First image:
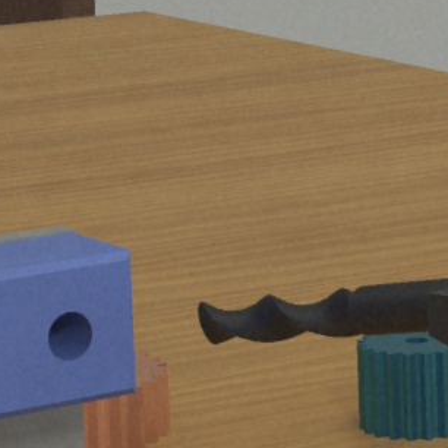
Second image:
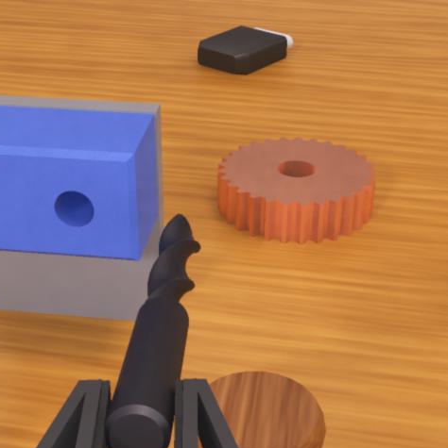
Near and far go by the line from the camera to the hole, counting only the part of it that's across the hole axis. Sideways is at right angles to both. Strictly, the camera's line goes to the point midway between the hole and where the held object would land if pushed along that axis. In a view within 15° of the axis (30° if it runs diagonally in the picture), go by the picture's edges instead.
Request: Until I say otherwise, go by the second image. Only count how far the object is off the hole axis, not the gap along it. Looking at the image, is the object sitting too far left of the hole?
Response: No
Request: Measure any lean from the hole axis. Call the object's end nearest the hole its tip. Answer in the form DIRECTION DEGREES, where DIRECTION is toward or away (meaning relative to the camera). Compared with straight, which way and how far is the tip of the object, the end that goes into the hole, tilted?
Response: away 13
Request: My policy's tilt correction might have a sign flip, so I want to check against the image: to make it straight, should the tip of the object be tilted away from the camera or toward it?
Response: The tip should be tilted toward the camera.
